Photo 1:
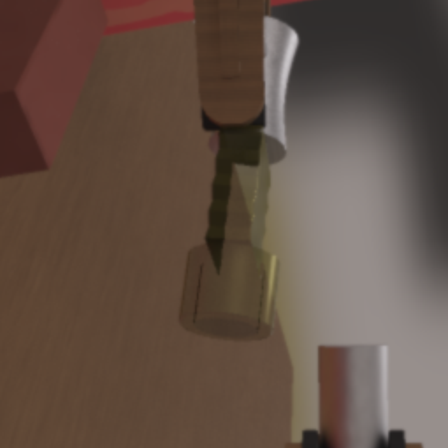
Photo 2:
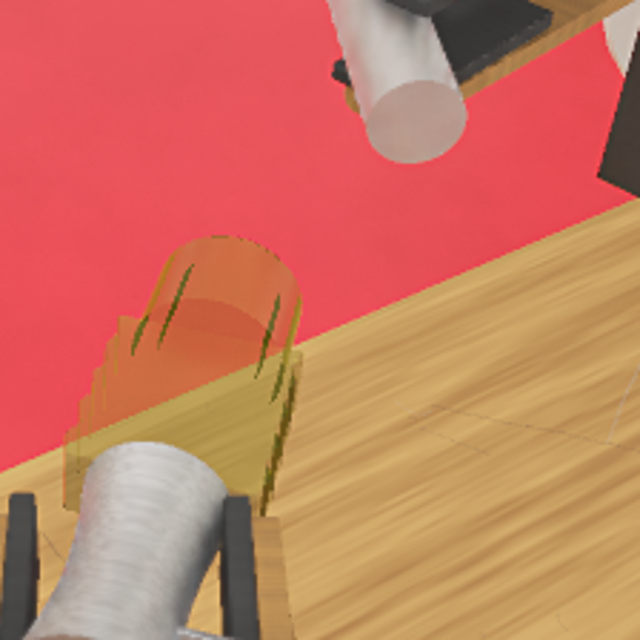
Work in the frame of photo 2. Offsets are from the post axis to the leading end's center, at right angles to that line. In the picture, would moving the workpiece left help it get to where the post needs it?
No
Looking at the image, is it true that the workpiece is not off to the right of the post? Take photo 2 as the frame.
Yes
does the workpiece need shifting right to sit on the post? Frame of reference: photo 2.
yes
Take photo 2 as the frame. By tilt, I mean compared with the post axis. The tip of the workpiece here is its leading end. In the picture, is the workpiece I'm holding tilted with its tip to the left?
No
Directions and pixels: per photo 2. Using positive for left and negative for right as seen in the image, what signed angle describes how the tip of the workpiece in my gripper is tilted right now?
-15°
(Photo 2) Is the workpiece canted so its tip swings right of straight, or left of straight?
Right
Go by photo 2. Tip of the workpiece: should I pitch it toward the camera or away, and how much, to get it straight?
Toward, 10°
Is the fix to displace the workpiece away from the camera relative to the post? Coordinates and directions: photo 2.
No
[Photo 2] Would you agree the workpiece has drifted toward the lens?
No
